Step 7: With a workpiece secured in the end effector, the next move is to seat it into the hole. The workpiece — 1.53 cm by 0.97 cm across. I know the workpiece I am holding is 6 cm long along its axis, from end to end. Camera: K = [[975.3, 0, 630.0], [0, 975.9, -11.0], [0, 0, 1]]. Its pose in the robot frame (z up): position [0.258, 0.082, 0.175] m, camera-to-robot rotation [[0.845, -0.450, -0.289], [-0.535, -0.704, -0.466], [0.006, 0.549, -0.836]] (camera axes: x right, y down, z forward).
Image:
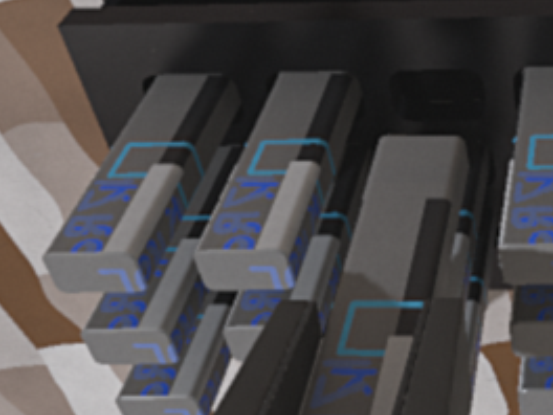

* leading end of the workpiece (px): (425, 152)
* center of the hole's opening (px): (438, 95)
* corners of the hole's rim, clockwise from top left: (386, 70), (481, 68), (488, 119), (396, 121)
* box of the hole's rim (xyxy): [386, 68, 488, 121]
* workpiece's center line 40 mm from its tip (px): (375, 356)
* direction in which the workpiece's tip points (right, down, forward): [0.02, -0.63, 0.78]
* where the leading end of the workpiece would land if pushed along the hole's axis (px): (443, 78)
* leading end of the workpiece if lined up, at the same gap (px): (419, 170)
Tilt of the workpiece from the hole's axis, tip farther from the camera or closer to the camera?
closer
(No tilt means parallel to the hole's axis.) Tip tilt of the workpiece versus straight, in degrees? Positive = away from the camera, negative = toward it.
-6°
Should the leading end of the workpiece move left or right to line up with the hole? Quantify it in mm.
left, 0.2 mm
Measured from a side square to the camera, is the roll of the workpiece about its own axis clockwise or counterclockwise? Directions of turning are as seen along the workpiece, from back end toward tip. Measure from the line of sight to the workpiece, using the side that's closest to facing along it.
counterclockwise
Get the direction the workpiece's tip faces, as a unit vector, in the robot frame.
[0.07, 0.07, -0.99]
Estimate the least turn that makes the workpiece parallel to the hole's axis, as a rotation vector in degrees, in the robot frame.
[-4, 4, 0]
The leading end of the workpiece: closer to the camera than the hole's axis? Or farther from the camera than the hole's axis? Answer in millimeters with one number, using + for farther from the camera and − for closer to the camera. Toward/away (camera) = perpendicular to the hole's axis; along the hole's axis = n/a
-4.5
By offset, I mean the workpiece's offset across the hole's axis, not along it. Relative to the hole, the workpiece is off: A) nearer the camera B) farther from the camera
A
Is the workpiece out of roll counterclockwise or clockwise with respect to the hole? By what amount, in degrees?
clockwise, 1°
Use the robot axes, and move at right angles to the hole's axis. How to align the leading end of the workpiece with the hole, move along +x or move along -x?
-x
